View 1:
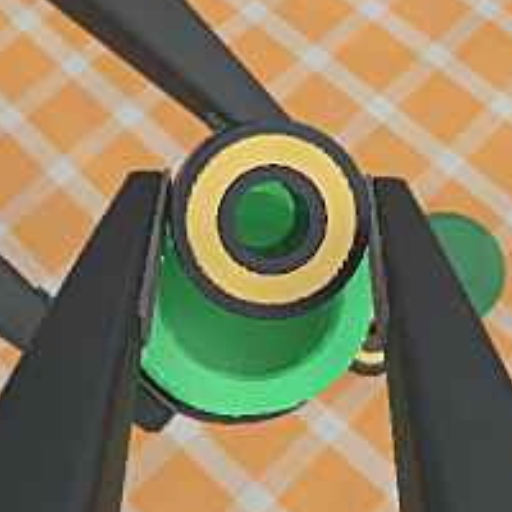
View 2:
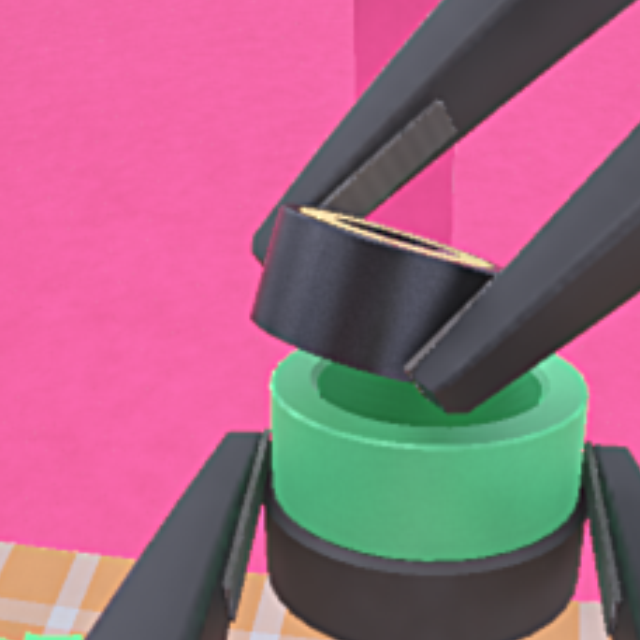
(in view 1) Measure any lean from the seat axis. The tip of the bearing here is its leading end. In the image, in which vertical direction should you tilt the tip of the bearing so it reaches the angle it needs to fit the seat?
Down

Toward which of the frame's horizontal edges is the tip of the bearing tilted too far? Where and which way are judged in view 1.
Toward the top edge

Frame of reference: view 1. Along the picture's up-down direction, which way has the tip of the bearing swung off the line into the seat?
Upward

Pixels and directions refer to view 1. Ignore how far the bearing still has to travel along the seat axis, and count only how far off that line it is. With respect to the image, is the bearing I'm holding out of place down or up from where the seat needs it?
up

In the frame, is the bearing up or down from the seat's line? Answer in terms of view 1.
It's up from the line in the frame.

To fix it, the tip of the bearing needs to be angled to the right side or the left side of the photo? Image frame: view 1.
It needs to be angled to the left side.
